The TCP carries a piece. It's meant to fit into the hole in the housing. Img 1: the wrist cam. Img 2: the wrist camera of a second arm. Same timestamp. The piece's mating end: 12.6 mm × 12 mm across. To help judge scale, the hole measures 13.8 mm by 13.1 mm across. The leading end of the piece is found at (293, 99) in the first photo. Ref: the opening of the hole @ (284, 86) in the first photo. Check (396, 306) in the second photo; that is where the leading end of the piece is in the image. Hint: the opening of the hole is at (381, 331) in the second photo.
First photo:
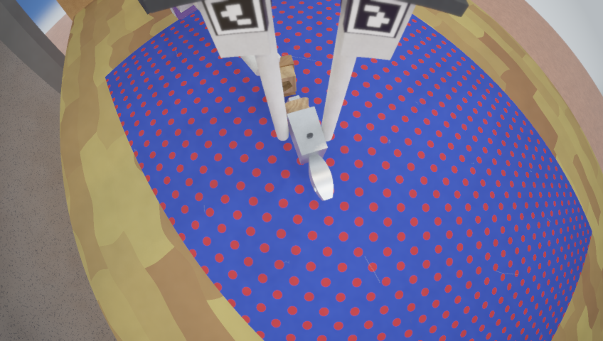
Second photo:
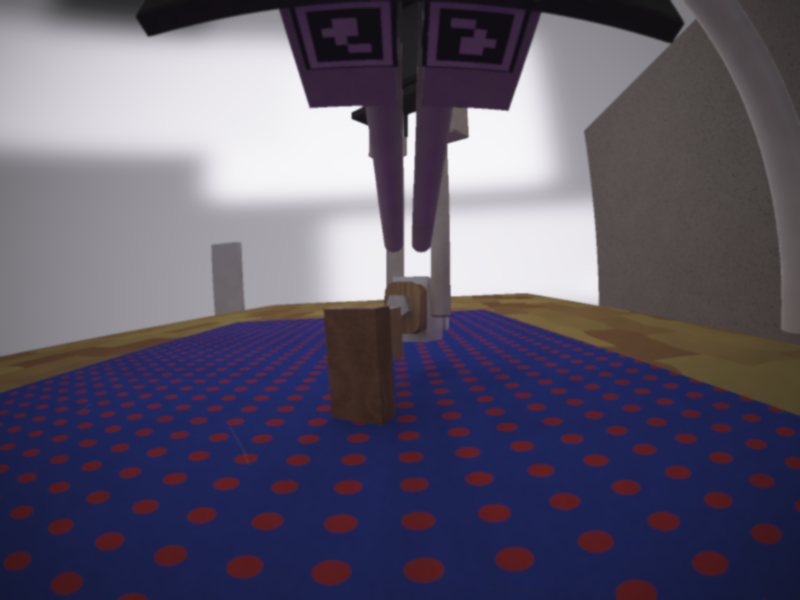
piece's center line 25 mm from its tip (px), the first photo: (304, 130)
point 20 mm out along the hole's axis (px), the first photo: (289, 105)
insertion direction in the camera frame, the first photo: [-0.24, -0.92, 0.30]
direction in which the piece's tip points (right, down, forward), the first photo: [-0.30, -0.94, 0.15]
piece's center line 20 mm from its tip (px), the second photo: (412, 309)
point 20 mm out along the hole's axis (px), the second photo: (402, 325)
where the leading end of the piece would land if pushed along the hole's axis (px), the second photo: (373, 311)
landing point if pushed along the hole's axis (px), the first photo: (287, 78)
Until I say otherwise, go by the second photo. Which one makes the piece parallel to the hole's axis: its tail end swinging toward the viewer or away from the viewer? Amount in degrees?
5.5 deg toward
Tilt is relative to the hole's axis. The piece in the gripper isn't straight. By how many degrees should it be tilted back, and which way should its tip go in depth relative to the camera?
5.5°, tip away from the camera
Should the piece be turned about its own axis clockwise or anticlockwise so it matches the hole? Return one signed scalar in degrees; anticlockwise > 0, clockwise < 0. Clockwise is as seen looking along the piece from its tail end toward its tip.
-0.6
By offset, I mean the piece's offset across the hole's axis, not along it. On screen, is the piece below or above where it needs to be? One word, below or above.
above
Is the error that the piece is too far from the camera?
Yes
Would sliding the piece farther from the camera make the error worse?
Yes
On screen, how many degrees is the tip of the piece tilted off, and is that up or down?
7.4°, up
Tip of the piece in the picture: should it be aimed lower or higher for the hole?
lower
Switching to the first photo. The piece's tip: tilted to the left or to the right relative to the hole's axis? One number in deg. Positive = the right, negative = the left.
-3.0
